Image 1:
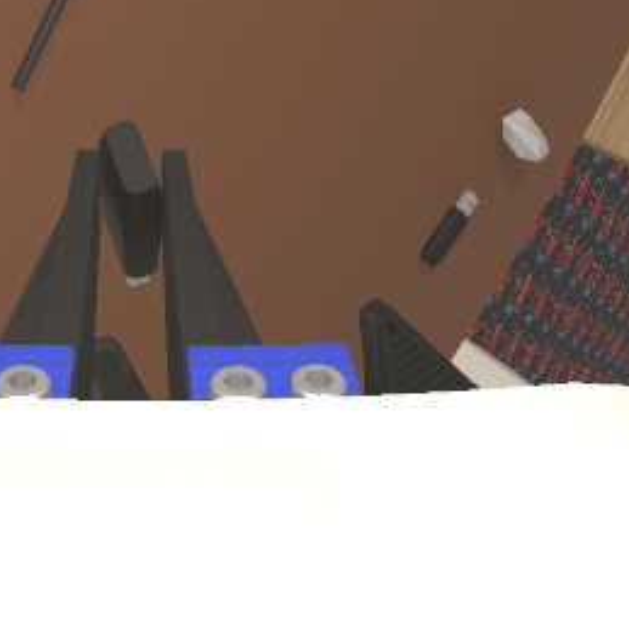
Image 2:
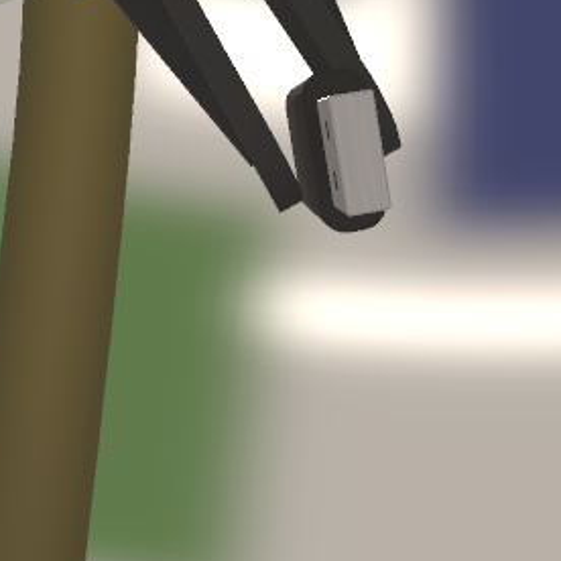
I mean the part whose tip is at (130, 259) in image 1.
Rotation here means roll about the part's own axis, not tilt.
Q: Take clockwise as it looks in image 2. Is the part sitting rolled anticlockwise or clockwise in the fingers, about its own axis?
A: clockwise
